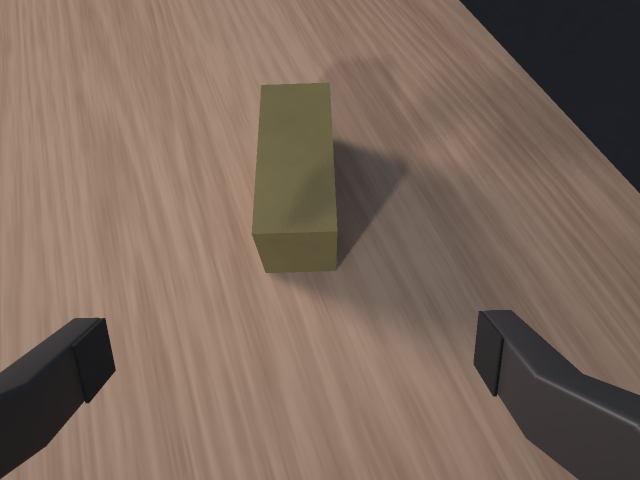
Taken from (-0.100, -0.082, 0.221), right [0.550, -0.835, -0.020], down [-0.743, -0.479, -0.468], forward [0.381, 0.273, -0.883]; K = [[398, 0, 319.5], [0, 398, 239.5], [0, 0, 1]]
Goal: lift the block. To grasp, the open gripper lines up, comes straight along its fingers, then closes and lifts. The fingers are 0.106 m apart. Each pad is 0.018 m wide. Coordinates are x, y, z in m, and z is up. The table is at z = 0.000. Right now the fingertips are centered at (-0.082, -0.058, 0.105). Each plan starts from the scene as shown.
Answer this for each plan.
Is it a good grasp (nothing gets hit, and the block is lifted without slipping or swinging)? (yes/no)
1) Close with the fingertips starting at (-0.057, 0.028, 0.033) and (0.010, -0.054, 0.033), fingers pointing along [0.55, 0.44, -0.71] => yes
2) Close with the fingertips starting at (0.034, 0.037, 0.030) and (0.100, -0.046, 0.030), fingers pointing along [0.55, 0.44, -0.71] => no
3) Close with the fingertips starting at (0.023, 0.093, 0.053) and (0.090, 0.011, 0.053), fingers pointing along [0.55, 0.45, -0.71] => yes
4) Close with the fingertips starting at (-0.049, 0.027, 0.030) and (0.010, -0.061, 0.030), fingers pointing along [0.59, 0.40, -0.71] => yes
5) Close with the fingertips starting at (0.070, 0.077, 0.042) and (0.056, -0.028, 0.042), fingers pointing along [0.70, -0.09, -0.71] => no
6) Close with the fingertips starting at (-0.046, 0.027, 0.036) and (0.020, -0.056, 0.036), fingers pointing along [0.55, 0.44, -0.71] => yes
